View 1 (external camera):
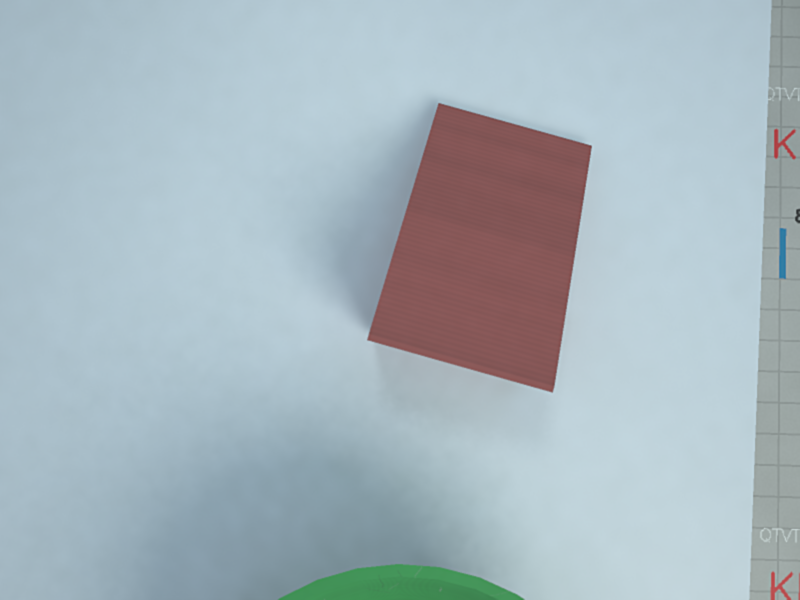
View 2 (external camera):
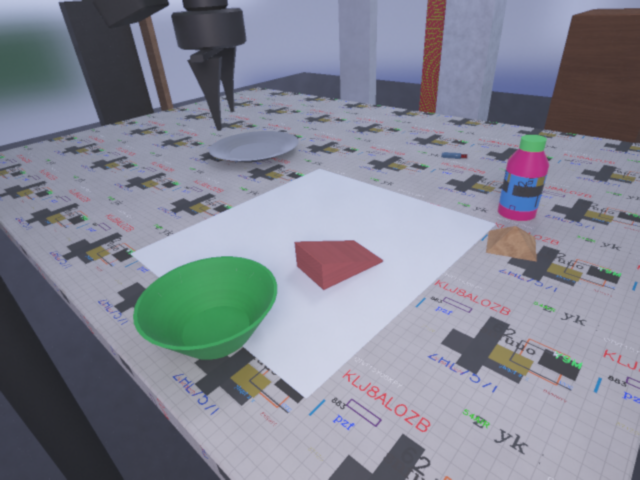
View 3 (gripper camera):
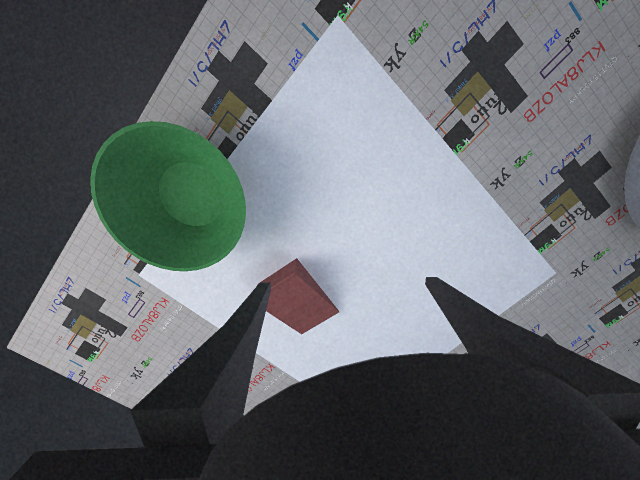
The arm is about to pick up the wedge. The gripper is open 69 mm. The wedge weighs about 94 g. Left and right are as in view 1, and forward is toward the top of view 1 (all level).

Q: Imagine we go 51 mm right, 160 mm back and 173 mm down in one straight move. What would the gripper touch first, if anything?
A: The bowl
